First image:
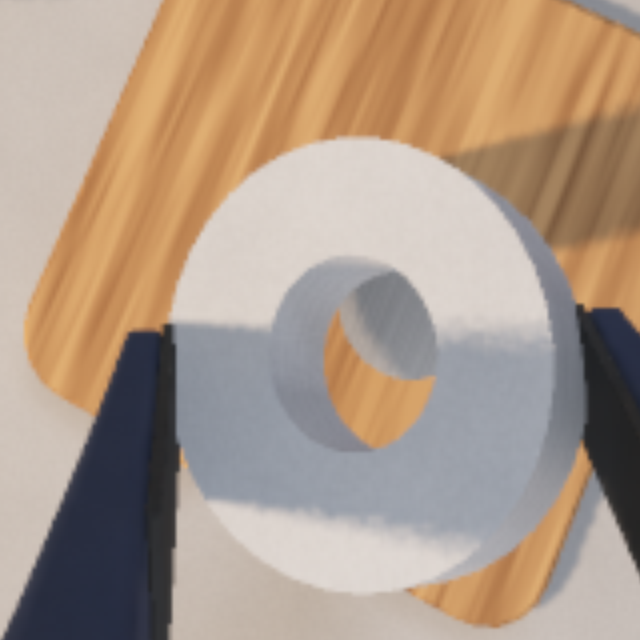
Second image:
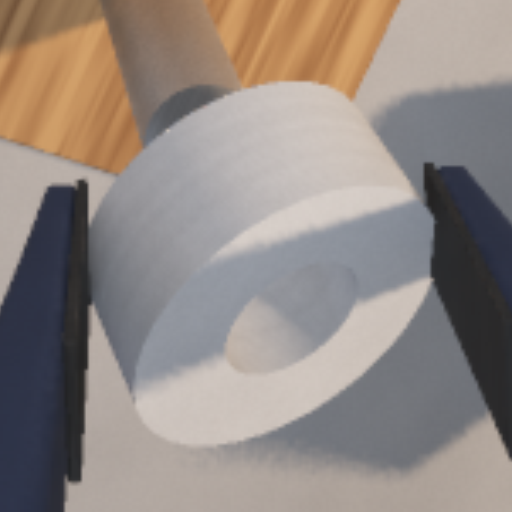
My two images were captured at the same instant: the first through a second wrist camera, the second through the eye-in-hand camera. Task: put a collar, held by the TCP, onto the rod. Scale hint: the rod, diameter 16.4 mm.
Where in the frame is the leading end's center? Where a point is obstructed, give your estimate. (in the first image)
[400, 361]

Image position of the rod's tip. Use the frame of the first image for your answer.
[407, 304]

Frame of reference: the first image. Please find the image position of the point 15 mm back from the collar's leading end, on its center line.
[356, 352]

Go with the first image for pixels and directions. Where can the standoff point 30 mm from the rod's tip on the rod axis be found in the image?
[392, 374]

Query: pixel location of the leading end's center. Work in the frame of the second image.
[229, 204]

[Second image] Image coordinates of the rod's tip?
[201, 139]

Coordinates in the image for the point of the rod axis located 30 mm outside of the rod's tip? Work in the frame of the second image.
[255, 285]

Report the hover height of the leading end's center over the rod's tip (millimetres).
17 mm

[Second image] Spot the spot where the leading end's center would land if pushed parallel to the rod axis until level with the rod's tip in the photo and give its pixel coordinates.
[200, 127]

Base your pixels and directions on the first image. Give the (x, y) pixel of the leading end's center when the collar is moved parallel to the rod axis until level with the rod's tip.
[408, 321]

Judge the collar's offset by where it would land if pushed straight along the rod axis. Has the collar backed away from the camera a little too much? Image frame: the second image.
No

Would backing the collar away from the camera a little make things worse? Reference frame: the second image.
No

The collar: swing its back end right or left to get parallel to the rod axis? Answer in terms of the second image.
left

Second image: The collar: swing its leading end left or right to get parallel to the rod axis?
right

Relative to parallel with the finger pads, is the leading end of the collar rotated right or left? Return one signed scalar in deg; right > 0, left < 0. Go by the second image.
-22

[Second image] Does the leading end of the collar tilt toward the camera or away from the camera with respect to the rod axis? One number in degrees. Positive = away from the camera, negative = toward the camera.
-20

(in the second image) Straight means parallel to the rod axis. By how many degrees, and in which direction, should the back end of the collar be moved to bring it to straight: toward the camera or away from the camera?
20°, toward the camera
